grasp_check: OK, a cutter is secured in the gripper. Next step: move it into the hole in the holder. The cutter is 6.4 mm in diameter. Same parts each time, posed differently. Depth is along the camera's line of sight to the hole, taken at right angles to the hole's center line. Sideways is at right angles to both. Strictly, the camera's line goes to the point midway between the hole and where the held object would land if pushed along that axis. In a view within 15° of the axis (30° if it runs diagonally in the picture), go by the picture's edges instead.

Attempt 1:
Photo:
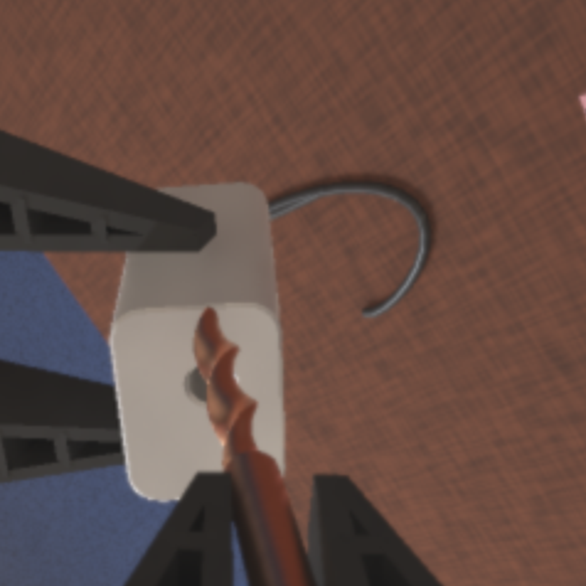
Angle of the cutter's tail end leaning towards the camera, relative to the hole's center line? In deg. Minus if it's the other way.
1
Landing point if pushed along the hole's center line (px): (210, 315)

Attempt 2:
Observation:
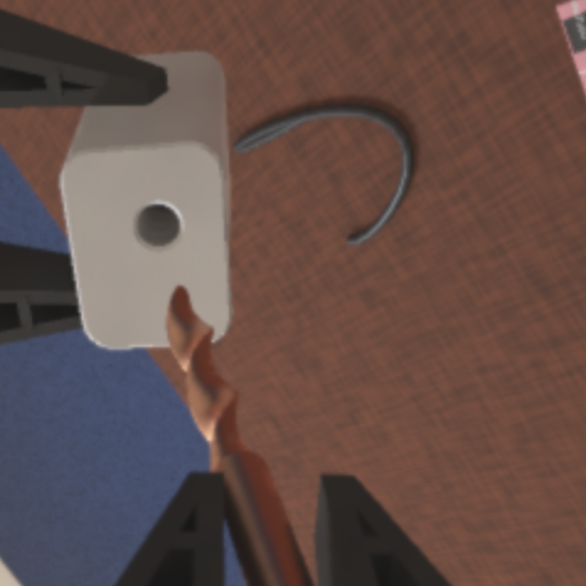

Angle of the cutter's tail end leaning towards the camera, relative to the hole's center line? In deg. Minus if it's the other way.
-1
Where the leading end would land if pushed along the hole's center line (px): (186, 233)

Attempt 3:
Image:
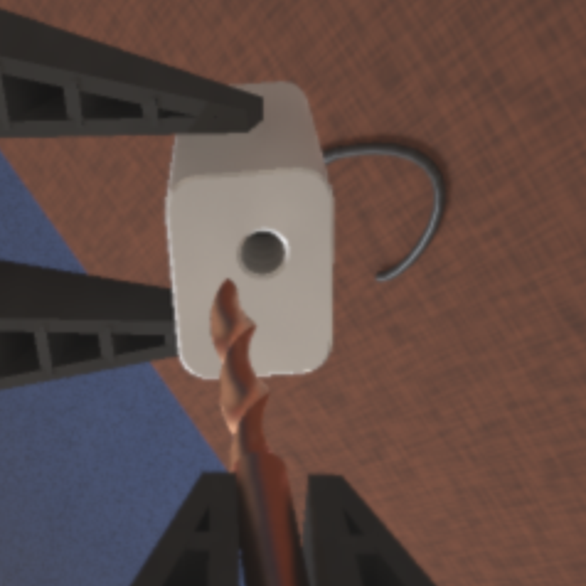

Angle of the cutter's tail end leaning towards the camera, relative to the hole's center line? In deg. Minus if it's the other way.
-6
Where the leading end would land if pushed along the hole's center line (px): (228, 246)

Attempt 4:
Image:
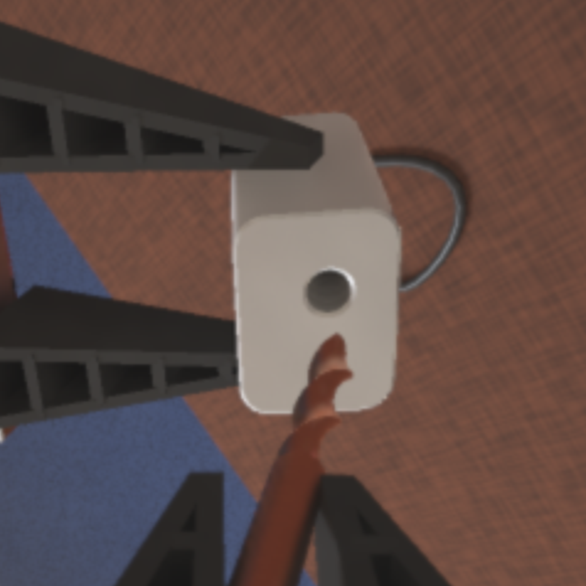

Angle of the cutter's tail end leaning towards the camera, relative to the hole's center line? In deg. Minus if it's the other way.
9
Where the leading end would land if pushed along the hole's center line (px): (327, 305)

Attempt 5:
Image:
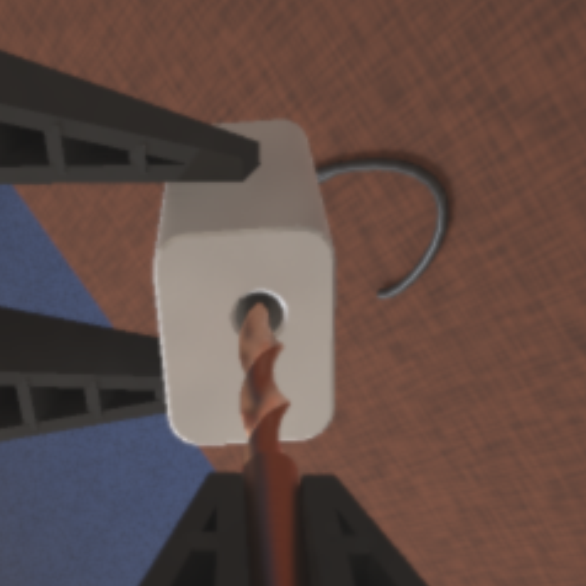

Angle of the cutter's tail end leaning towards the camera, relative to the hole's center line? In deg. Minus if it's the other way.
0
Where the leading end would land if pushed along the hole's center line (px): (259, 316)

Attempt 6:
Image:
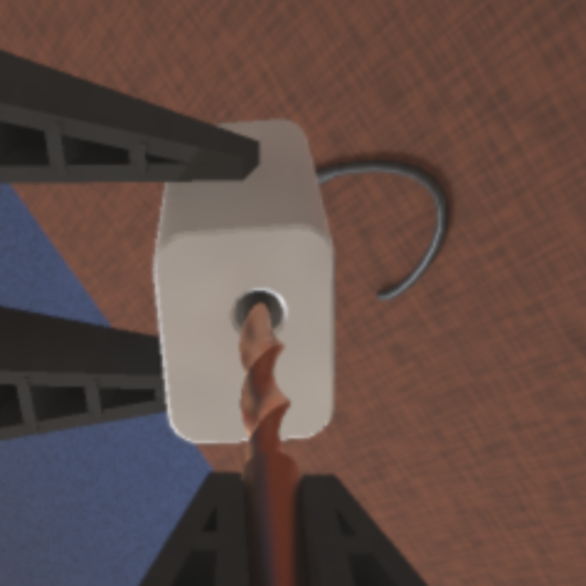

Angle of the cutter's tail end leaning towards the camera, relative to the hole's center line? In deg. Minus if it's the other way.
0
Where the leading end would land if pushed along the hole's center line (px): (260, 315)

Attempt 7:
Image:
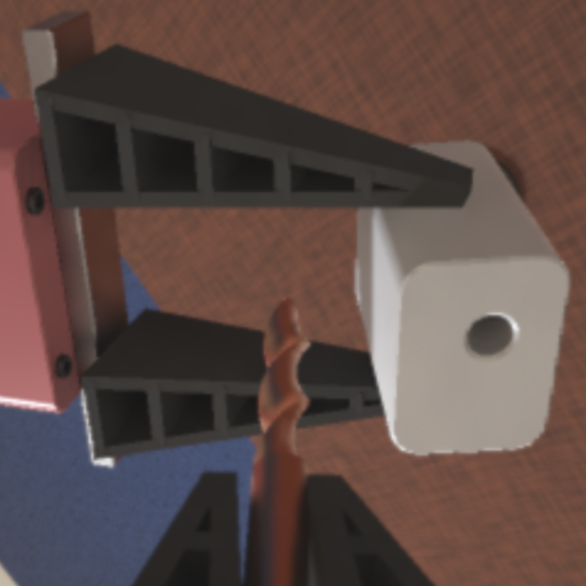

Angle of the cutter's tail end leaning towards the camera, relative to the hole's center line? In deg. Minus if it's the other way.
2
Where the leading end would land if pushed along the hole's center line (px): (284, 284)

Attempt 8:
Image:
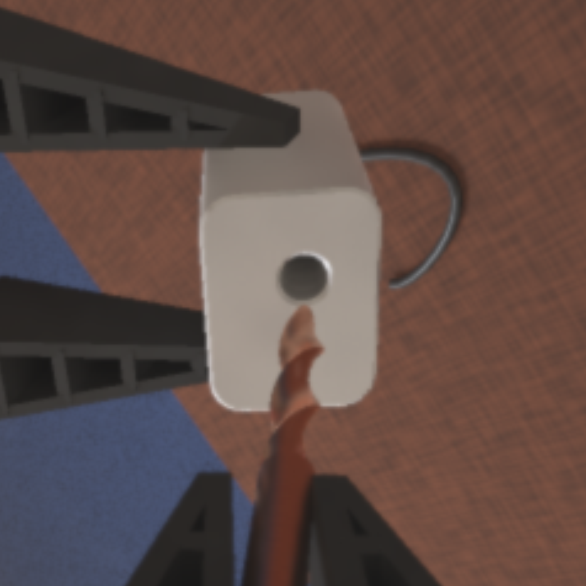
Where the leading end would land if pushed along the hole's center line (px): (302, 307)
